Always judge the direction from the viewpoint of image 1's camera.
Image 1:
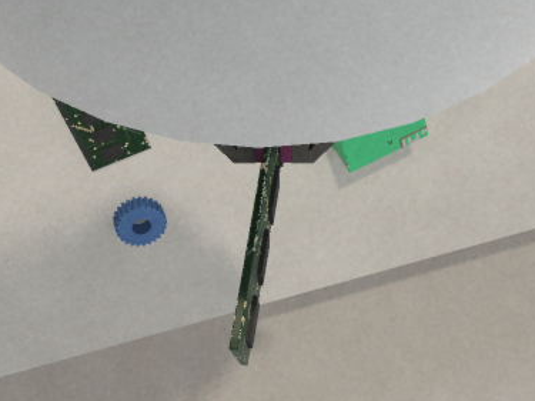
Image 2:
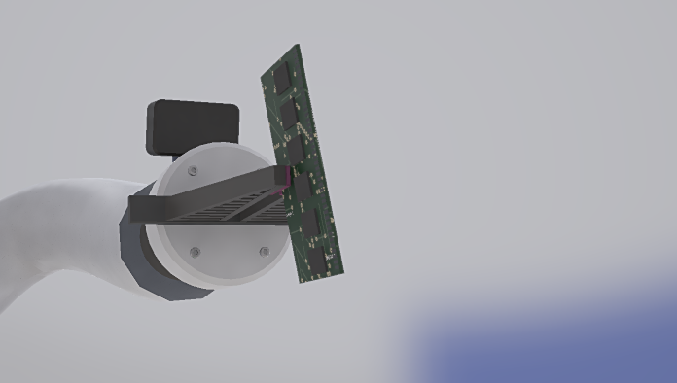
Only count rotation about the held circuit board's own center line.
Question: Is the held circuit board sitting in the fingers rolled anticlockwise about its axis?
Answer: no
